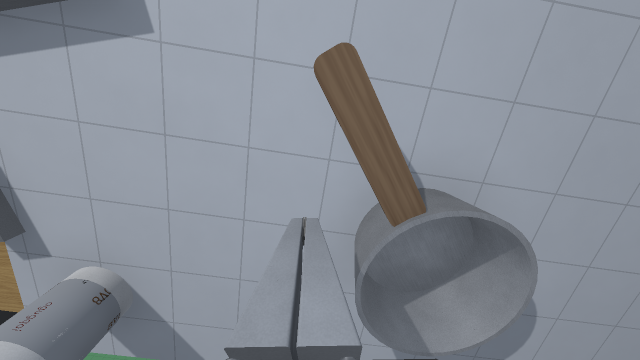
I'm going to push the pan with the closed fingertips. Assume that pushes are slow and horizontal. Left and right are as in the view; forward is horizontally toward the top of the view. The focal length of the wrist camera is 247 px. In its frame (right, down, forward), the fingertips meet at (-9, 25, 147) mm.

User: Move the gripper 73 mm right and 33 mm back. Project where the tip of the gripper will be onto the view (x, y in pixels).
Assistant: (419, 268)

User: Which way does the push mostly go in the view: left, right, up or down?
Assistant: right

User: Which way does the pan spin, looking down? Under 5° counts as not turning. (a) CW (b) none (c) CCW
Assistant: b
